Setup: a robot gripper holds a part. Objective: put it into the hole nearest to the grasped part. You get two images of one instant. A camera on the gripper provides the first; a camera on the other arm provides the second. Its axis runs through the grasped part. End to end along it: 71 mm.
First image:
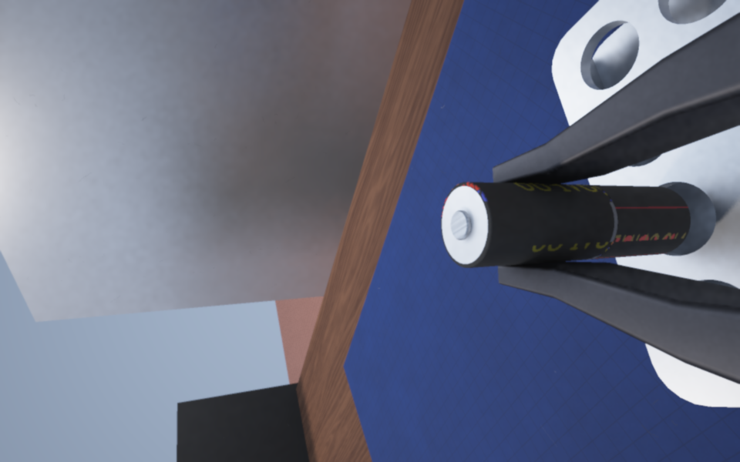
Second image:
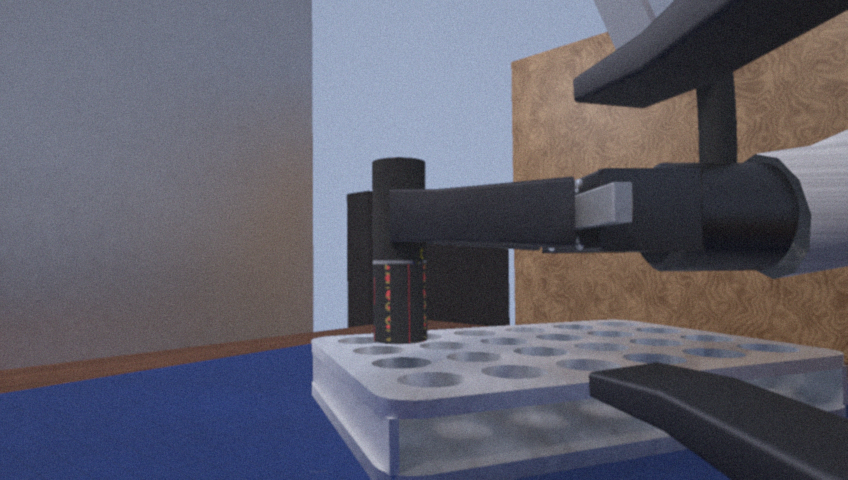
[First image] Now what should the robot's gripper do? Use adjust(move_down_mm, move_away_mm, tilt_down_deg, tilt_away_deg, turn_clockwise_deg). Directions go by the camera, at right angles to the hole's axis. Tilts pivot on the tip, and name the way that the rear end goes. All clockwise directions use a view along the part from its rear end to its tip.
adjust(-0.4, -0.3, 0, 0, 0)

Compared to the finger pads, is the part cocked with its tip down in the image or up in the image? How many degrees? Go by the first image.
0°

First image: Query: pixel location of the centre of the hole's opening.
[673, 218]

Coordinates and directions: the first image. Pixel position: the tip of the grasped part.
[654, 220]

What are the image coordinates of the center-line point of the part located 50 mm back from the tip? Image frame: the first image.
[527, 223]

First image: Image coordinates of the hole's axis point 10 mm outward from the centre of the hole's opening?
[652, 219]

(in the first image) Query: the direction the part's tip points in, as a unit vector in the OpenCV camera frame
[0.92, -0.03, 0.38]

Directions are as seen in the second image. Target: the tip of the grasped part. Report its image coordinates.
[400, 340]

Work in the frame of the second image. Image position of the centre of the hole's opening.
[401, 362]

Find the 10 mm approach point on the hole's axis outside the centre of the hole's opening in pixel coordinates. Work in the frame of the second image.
[401, 336]

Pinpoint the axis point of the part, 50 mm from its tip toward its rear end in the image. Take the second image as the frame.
[399, 212]

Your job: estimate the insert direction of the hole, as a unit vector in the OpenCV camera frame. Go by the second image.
[0.01, 1.00, -0.03]

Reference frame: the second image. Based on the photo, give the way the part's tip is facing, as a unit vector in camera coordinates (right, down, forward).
[0.01, 1.00, -0.03]

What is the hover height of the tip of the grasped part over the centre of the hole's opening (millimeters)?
9 mm

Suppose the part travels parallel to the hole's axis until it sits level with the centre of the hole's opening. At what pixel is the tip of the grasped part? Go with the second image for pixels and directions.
[400, 362]

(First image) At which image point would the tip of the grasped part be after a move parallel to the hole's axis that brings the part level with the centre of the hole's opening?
[672, 220]

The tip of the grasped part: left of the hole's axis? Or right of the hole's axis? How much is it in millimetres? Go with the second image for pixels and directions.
0 mm
